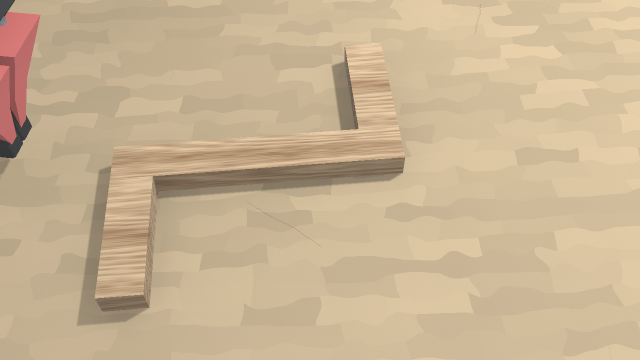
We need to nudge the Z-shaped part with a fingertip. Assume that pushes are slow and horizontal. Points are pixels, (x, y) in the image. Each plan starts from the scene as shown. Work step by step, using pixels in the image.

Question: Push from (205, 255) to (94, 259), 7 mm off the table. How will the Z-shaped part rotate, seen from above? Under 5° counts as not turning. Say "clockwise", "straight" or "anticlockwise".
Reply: Center of mass: (259, 159)
Looking along the push, its line passes 52 mm left of the center of mass.
Pushing on the left turns it clockwise.
Answer: clockwise

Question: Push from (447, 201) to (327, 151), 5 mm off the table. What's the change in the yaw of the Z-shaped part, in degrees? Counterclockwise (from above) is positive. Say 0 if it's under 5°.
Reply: Center of mass: (259, 159)
Looking along the push, its line passes 20 mm right of the center of mass.
Pushing on the right turns it counterclockwise.
Answer: 15

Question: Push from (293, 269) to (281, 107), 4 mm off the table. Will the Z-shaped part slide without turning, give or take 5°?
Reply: Center of mass: (259, 159)
Looking along the push, its line passes 12 mm right of the center of mass.
Pushing on the right turns it counterclockwise.
Answer: No

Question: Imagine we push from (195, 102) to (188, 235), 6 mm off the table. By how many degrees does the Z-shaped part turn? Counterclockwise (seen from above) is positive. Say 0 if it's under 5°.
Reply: Center of mass: (259, 159)
Looking along the push, its line passes 31 mm right of the center of mass.
Pushing on the right turns it counterclockwise.
Answer: 34

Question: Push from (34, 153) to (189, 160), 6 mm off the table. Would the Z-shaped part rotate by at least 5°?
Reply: Center of mass: (259, 159)
Looking along the push, its line passes 2 mm right of the center of mass.
That leaves almost no lever to turn it.
Answer: No

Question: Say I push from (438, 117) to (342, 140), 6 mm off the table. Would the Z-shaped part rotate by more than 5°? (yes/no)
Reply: Center of mass: (259, 159)
The line of the push goes through the center of mass.
That leaves almost no lever to turn it.
Answer: no
